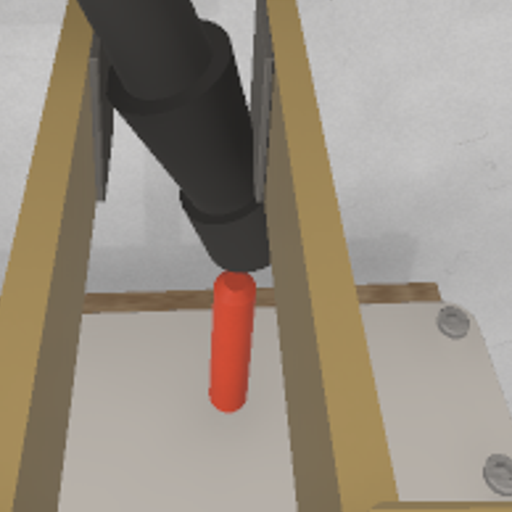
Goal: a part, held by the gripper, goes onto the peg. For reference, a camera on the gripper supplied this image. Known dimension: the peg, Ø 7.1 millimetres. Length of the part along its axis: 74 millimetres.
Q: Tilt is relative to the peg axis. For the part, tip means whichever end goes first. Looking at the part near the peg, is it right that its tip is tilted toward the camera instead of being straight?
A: No
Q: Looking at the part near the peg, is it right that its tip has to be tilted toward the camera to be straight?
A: Yes
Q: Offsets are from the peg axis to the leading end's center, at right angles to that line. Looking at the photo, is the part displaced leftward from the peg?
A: No
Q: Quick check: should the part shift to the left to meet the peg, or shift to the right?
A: It should shift to the left.
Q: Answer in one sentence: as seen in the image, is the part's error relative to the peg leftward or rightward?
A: Its error is rightward.
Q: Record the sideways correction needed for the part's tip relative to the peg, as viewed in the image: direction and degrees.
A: Left, 21.0°
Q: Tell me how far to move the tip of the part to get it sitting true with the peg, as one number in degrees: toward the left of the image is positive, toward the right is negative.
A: 21.0°
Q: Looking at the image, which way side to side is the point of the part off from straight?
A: Right
